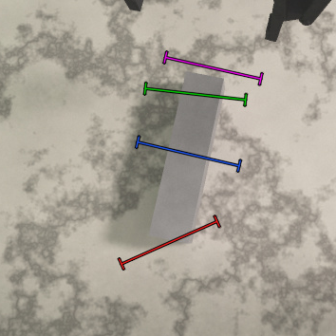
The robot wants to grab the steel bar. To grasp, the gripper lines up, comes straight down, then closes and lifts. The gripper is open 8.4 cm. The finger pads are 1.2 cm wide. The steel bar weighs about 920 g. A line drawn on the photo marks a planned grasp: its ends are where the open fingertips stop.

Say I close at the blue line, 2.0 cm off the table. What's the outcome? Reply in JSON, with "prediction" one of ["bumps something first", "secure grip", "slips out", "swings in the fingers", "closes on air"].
{"prediction": "secure grip"}
